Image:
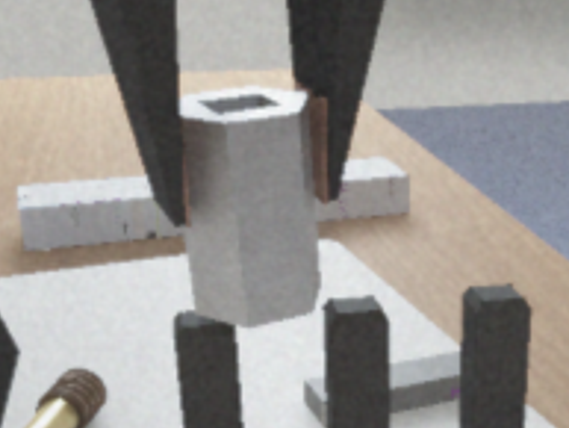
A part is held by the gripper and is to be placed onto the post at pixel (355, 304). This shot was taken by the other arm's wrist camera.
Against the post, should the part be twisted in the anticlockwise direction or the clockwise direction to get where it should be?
clockwise
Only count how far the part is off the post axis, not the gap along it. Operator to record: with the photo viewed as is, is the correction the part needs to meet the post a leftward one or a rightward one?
Rightward
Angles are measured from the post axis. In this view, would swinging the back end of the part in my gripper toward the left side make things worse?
Yes
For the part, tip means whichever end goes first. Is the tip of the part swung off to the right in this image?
Yes.
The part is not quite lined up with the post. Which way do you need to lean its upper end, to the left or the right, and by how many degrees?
To the right, 2°
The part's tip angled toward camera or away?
away
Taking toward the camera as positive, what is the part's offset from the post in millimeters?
3.9 mm
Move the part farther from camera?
Yes
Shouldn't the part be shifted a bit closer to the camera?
No
